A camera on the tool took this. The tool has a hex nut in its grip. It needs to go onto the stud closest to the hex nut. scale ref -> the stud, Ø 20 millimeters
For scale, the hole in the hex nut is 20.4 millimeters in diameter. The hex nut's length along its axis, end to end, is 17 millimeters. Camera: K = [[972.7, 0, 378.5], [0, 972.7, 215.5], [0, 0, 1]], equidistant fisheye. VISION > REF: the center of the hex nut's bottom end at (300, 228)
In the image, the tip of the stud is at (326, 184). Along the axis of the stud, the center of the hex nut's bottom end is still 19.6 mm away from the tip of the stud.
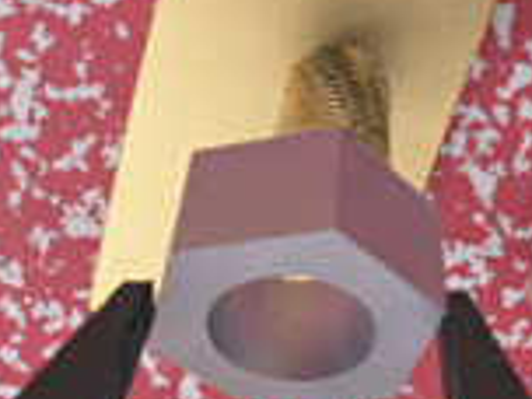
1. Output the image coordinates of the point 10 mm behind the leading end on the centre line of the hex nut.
(295, 287)
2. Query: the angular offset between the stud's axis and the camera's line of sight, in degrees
25°
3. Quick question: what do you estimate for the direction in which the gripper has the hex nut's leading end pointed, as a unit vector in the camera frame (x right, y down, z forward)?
[0.01, -0.71, 0.70]
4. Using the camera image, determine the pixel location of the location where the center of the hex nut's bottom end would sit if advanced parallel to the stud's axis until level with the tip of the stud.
(309, 166)
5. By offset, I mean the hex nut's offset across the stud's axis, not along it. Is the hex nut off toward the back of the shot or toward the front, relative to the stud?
Toward the front
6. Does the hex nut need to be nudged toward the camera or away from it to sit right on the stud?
Away from it
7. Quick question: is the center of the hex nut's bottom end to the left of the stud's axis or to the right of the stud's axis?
Left
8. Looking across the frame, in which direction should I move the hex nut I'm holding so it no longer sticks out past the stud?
To the right.
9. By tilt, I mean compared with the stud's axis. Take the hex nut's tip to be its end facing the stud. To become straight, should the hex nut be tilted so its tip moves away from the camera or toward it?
It should be tilted so its tip moves away from the camera.
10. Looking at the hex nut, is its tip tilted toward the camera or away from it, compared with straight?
toward
